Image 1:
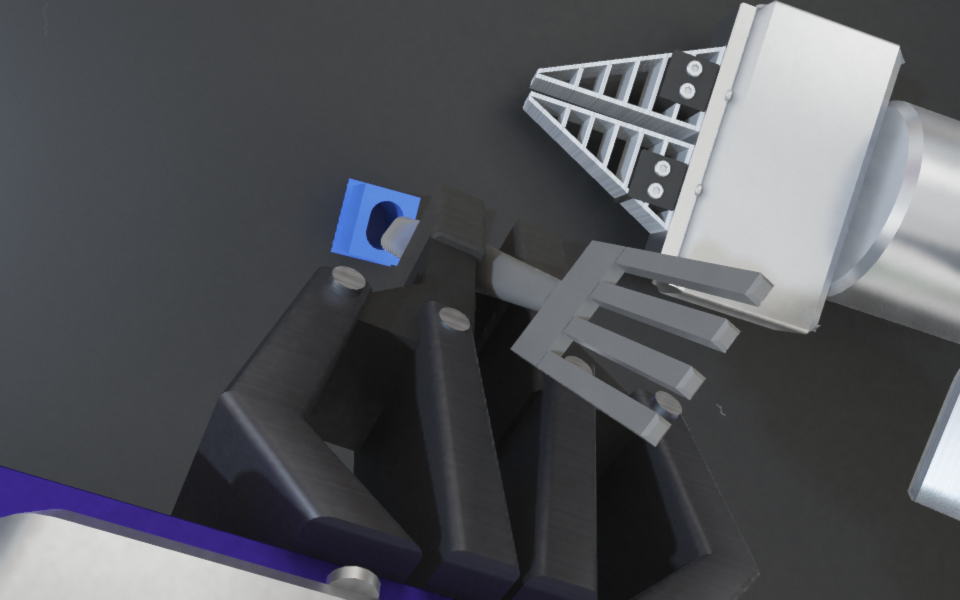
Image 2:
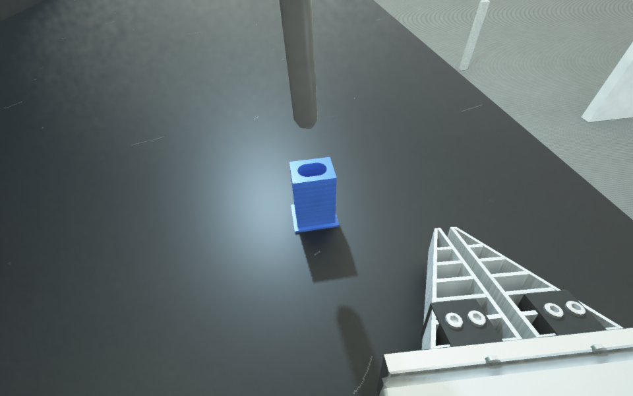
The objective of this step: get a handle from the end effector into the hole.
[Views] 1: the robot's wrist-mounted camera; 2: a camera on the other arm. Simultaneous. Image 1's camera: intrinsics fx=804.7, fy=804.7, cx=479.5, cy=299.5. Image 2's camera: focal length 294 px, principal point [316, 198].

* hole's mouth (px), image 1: [384, 225]
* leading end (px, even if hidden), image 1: [394, 233]
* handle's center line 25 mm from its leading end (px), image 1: [412, 240]
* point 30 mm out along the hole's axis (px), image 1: [400, 228]
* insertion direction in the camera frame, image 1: [-0.26, -0.12, 0.96]
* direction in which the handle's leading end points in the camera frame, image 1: [-0.28, -0.15, 0.95]
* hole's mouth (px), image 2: [312, 169]
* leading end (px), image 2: [306, 126]
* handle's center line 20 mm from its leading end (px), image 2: [302, 85]
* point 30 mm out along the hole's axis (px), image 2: [309, 119]
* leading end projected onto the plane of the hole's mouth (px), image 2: [308, 169]
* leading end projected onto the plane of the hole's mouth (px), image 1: [381, 230]

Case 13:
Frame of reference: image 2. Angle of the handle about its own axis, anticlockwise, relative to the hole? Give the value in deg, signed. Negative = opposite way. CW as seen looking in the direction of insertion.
-23

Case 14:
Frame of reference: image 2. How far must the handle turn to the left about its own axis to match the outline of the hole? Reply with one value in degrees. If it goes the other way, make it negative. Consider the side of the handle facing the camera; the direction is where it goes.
-23

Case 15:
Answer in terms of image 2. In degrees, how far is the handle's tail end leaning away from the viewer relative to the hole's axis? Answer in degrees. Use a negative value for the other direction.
-2

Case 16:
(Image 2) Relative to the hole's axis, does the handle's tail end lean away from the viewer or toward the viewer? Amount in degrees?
2° toward

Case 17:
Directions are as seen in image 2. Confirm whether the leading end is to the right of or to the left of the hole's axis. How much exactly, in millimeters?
1.8 mm left

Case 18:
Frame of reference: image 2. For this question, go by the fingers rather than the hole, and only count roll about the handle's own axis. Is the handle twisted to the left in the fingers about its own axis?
yes

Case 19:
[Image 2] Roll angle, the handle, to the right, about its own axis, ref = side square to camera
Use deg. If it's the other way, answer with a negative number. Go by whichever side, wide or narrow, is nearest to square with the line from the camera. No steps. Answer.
-18

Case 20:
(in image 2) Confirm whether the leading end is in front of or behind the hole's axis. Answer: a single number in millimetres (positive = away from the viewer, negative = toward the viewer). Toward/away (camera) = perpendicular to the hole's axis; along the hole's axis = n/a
0.4

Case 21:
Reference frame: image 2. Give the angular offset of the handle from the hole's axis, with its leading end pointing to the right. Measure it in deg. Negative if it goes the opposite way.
1

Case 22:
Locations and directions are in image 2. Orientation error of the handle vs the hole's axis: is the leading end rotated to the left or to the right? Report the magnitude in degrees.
1° right

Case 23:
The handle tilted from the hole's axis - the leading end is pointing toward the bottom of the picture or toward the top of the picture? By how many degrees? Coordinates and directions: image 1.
2° up

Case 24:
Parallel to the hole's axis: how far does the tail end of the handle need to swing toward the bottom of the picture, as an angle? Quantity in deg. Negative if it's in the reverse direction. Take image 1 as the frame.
-2
